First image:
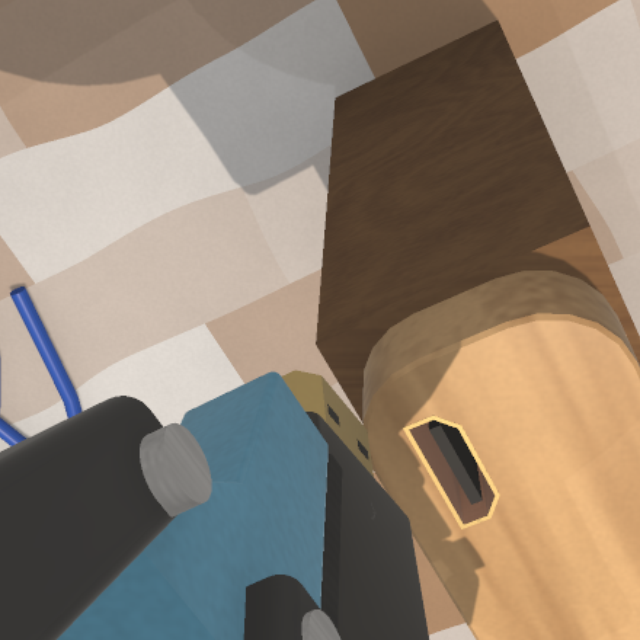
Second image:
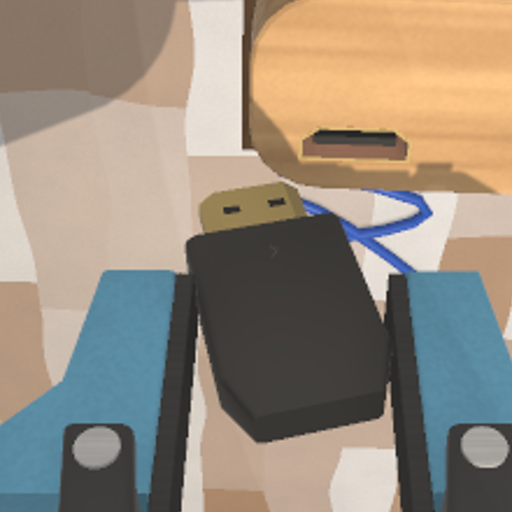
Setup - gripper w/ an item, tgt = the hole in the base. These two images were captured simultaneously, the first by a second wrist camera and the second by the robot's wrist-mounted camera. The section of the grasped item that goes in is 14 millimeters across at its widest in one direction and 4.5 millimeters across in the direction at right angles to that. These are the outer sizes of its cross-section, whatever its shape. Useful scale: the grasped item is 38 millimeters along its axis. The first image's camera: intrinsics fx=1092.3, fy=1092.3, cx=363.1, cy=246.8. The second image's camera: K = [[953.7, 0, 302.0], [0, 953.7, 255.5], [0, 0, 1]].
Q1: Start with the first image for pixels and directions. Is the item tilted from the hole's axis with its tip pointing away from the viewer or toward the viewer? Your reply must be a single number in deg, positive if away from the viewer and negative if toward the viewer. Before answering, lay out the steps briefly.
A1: If it were straight, the item would be seen about 34° from end-on
It's seen about 47° from end-on
Its tail end leans 47 - 34 = 13° away from the viewer, so its tip points toward the viewer
=> -13
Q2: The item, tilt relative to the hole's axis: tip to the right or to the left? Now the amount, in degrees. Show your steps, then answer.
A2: Tip at [325, 410]
20 mm back along its center line: [342, 575]
If it were straight, that would be at [318, 541]
The difference has a component of 21.4 px to the right
At about 11.38 px/mm, that's 21.4 / 11.38 = 1.9 mm
Its tail end leans asin(1.9 / 20) = 5° that way, so its tip points to the left
=> Left, 5°
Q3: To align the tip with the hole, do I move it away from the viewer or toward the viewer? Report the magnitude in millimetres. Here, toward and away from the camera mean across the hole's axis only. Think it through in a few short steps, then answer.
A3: The first image: tip at [325, 410], hole at [456, 470]
The second image: tip at [248, 198], hole at [355, 144]
Let g be the gap along the axis, d the offset away from the first image's camera, and s the offset to the right in the first image
s ≈ -13.6 mm
In the first image it looks -7.5 mm out along the axis: 0.61 g + 0.79 d + 0.07 s = -7.5
In the second image it looks -15.4 mm across the axis (right is positive): 0.84 d + 0.54 s = -15.4
Solving: g = 1.7 mm, d = -9.6 mm
=> Away, 9.6 mm
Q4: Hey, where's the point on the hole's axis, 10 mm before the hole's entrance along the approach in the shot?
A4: [464, 532]
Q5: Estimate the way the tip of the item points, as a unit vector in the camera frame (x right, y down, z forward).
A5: [-0.10, -0.62, 0.78]
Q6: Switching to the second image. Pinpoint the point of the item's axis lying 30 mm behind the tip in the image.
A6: [302, 363]
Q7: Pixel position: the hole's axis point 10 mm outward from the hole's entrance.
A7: [359, 193]
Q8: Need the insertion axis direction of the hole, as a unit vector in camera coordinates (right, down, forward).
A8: [-0.01, -0.70, 0.72]
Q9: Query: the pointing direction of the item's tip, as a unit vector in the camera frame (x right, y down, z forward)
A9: [-0.25, -0.69, 0.68]
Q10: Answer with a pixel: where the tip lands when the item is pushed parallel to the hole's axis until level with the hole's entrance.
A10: [248, 189]
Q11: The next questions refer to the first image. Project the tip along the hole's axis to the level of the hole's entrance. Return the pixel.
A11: [326, 400]
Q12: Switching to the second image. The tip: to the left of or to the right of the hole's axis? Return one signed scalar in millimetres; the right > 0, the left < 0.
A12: -14.8
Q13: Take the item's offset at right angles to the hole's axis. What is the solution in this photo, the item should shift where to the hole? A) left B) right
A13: B
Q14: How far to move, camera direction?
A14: 7.7 mm toward the camera.
